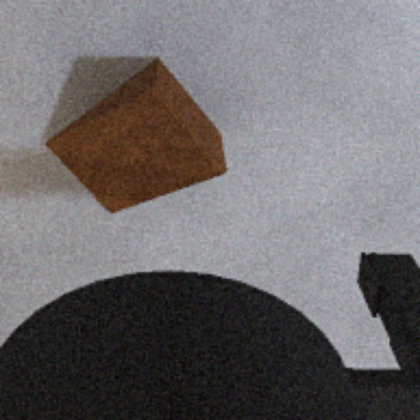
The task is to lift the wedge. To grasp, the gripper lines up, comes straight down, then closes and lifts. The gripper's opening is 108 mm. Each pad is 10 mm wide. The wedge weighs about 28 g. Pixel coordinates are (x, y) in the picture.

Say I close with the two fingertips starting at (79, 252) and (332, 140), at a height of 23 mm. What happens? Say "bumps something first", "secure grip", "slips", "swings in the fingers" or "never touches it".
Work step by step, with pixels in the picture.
Way in: clear.
Between the pads: nothing. They close 2 mm to the side of it.
Answer: never touches it
